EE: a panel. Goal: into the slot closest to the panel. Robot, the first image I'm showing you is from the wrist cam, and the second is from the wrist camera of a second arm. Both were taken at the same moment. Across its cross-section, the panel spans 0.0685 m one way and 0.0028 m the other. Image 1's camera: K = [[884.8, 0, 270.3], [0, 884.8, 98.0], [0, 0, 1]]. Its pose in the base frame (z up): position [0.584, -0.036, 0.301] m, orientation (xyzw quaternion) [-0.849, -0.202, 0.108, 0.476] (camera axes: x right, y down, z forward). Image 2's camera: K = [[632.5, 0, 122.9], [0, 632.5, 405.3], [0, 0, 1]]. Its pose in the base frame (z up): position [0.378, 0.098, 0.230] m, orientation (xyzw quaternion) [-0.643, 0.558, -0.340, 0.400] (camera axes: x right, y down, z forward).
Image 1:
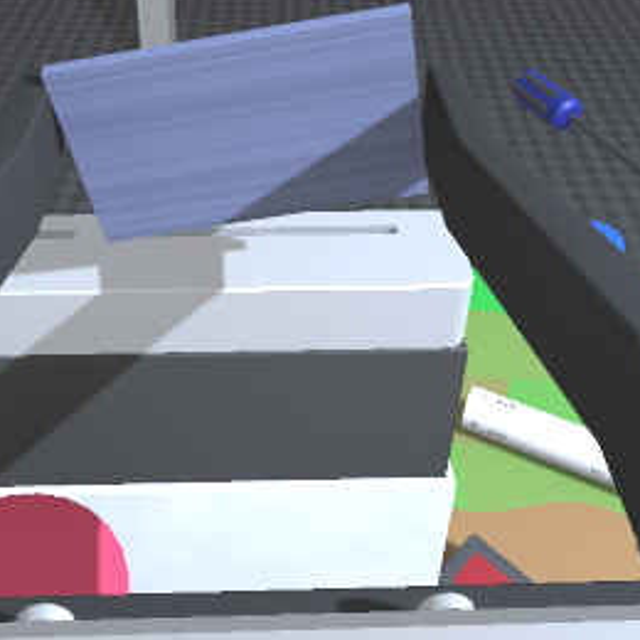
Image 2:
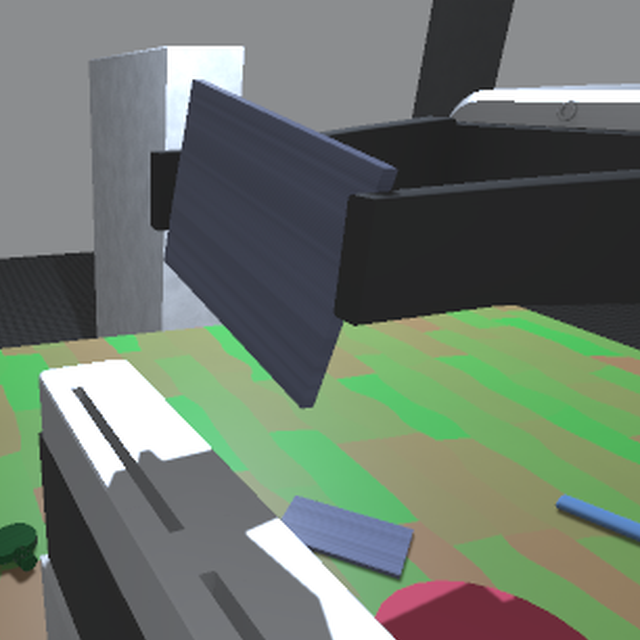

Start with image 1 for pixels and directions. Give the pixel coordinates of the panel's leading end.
(265, 214)

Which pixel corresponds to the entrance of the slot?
(261, 231)

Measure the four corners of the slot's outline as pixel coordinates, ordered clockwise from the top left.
(125, 229), (396, 225), (398, 233), (124, 237)

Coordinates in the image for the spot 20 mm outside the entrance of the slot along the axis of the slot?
(262, 167)

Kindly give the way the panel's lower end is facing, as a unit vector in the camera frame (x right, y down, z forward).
[0.17, 0.80, 0.57]

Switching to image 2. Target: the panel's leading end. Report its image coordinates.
(225, 321)

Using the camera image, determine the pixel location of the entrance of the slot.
(117, 445)

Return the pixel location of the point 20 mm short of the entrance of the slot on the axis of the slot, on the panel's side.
(115, 367)

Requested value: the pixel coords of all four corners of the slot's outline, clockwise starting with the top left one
(70, 388), (81, 386), (185, 529), (169, 532)

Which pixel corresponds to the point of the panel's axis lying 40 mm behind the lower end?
(268, 138)

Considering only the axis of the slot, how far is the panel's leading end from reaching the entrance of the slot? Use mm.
27.1 mm

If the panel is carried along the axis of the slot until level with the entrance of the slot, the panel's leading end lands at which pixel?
(218, 425)

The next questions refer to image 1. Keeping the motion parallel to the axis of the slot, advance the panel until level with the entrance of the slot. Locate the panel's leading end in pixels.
(264, 308)

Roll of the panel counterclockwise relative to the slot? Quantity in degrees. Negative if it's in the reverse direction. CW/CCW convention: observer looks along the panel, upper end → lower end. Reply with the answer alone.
0

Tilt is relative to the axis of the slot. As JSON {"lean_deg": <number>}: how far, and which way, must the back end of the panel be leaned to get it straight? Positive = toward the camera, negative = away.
{"lean_deg": -4}

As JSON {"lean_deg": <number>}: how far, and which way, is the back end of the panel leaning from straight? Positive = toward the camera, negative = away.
{"lean_deg": 4}

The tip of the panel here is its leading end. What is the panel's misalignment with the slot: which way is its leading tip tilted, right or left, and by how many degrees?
Right, 11 degrees

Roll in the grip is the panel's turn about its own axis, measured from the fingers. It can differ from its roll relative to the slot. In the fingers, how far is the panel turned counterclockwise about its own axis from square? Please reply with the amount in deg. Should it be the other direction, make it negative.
0

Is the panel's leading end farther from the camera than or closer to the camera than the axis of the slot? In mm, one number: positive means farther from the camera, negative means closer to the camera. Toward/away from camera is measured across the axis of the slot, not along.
-26.8

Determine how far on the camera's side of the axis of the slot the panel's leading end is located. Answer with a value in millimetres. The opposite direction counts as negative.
26.8

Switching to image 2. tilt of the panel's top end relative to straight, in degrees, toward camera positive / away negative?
+8°

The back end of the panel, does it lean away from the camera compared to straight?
No
